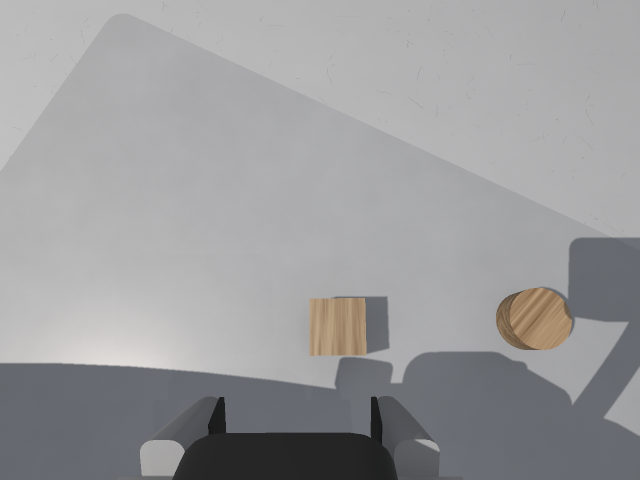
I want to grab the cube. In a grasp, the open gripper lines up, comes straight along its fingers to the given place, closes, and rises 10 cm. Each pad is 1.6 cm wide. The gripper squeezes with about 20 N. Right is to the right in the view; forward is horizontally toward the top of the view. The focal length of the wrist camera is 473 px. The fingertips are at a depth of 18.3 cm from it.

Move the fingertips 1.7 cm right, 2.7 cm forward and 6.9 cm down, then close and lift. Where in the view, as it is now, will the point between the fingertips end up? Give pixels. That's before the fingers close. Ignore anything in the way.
[336, 345]

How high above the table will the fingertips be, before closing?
3.7 cm

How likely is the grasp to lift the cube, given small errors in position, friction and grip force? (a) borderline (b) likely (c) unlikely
c
